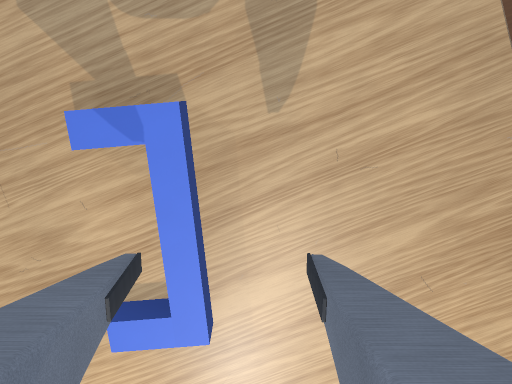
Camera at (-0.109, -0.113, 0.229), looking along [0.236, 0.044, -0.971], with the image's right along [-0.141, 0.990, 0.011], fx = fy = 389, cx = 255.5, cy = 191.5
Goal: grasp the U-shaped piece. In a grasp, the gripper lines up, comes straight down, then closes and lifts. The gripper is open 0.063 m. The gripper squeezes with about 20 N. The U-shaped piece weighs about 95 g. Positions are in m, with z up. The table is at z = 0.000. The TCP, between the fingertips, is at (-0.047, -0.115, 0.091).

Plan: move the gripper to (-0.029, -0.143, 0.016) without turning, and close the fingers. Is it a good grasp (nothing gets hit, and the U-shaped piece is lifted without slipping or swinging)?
Yes.
